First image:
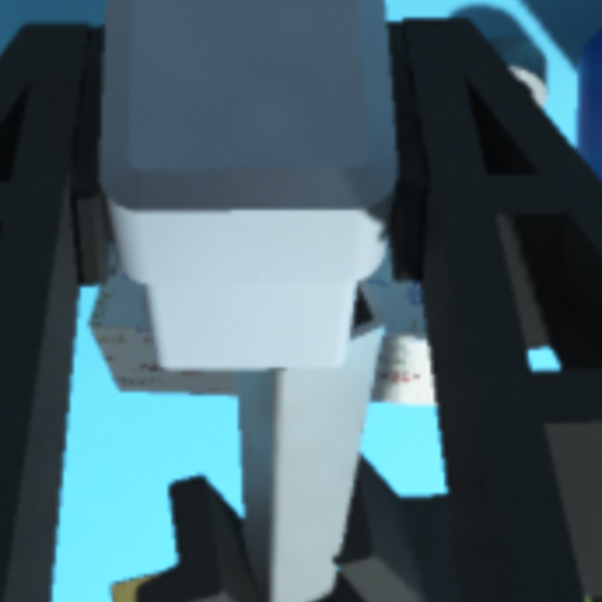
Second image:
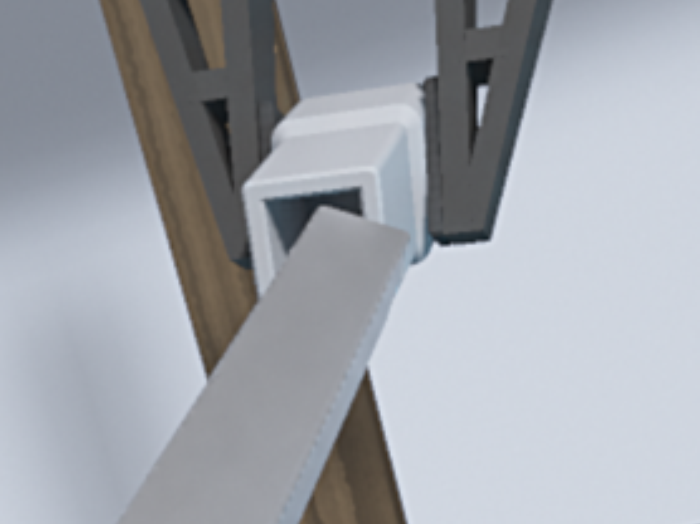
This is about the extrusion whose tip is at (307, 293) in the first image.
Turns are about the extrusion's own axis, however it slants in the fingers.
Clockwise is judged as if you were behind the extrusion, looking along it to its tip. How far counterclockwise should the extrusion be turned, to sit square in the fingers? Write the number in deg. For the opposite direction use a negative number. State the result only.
13
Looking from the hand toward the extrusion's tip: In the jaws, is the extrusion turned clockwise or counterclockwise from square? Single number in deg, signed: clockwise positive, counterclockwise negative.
13
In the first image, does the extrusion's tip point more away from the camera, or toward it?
Toward
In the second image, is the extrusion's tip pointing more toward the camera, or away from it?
Away
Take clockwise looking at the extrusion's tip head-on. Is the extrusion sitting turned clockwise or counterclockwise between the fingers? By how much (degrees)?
13° counterclockwise
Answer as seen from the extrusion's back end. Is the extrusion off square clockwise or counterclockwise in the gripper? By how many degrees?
13° clockwise
